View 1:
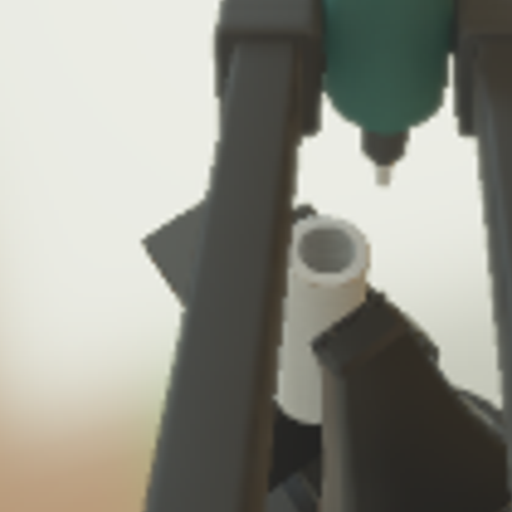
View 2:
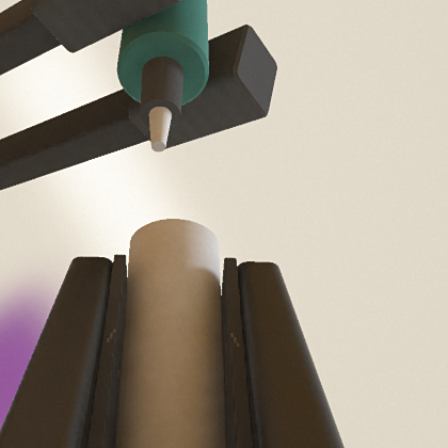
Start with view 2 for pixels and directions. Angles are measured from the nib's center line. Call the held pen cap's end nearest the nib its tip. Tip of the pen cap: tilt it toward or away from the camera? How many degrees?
Away, 4°
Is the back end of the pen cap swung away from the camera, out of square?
Yes
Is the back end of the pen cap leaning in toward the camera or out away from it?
away
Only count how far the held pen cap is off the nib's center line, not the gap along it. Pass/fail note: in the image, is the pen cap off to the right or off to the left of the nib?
Off to the right
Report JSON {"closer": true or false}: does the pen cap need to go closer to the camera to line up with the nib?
{"closer": true}
